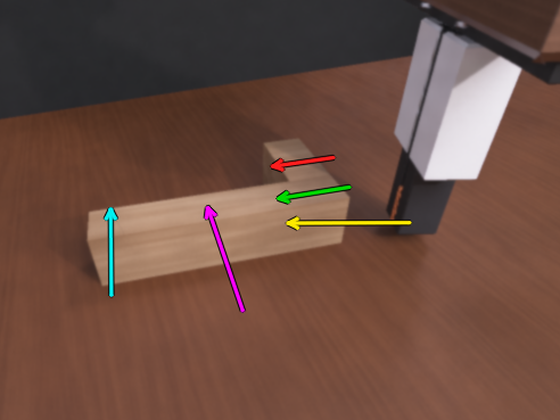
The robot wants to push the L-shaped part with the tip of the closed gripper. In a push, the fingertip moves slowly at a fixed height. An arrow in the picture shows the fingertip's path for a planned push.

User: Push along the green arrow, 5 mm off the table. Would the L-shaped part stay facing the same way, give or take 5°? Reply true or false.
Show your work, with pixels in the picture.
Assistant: The push goes from (349, 187) to (278, 198).
In the picture, it goes mostly left.
The center of mass is at (243, 213). Projected to the push's height, it's at (243, 225).
The push's line passes above the center of mass.
Pushing left, above the center of mass, turns it counterclockwise.
Answer: false
